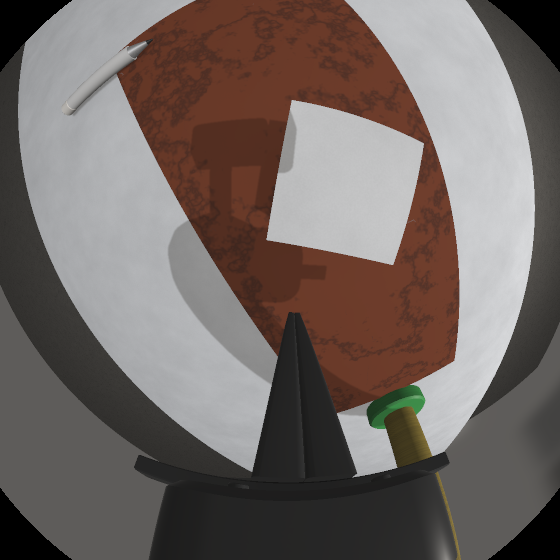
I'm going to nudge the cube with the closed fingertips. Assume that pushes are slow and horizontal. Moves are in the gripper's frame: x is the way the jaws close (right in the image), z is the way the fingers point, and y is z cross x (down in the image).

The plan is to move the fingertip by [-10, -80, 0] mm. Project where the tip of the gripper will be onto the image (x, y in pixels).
[283, 177]

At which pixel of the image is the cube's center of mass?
[335, 183]

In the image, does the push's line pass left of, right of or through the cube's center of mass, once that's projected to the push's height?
Left of it

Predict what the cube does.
It slides, and turns clockwise by about 35° (seen from above).
